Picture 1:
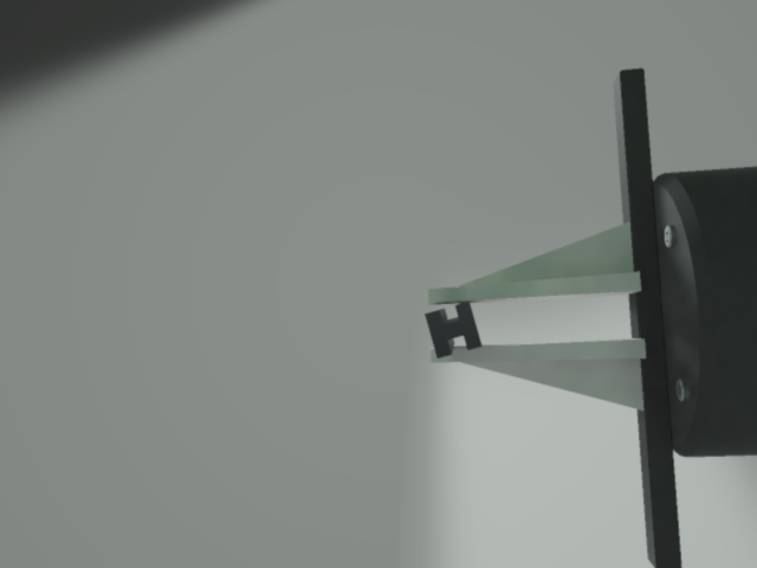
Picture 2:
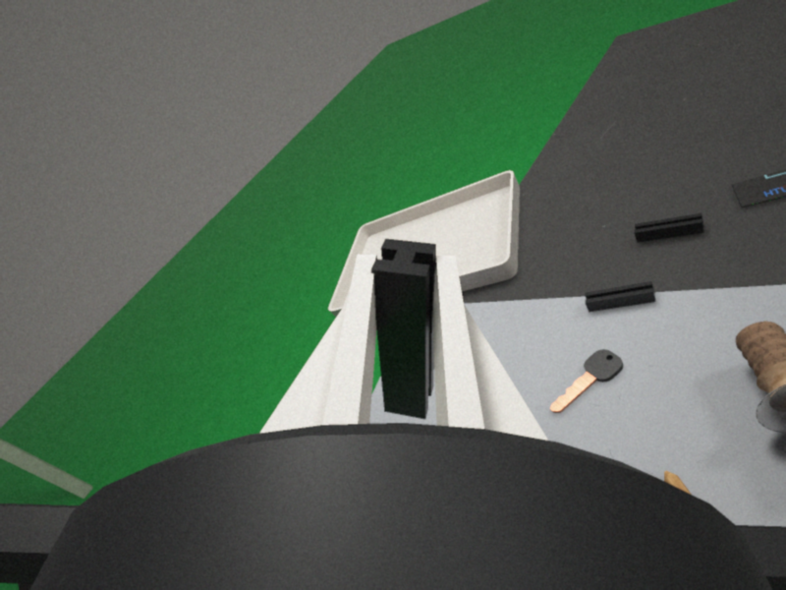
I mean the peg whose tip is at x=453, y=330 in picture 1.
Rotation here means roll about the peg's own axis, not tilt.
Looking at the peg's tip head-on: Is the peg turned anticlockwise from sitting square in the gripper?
Yes

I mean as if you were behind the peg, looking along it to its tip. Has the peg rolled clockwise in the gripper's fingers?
Yes

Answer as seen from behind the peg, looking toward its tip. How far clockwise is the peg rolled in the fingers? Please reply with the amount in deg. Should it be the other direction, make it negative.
+13
